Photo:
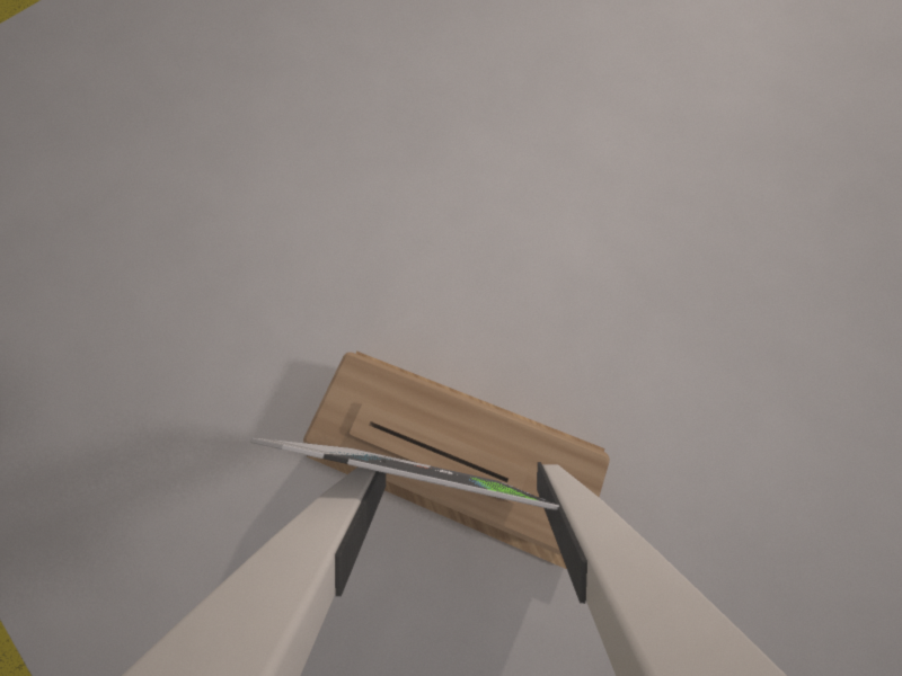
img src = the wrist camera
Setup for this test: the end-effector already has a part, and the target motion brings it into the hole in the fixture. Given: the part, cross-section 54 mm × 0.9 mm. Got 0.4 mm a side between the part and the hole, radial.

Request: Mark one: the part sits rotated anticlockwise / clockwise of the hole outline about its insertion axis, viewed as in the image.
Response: anticlockwise

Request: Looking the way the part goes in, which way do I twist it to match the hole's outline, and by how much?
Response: Clockwise, 10°

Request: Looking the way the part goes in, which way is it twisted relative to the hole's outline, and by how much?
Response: Counterclockwise, 10°

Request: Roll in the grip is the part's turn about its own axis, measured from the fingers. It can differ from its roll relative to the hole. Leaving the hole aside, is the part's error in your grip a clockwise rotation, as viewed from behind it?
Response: Yes

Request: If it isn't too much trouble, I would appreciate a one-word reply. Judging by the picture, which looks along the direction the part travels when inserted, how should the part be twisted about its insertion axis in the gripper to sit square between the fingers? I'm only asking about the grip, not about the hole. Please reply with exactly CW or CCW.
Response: CCW

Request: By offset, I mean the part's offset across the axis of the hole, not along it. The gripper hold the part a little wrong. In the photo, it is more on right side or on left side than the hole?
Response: Left side

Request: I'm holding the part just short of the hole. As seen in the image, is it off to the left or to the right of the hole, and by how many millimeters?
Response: To the left, 5 mm

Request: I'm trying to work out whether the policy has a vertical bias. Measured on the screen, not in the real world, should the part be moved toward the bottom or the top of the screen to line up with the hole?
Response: Top

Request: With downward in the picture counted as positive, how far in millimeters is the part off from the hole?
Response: +5 mm

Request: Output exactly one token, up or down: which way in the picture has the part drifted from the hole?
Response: down

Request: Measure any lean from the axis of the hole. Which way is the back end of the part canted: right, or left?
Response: It's canted right.

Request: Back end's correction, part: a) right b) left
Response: b
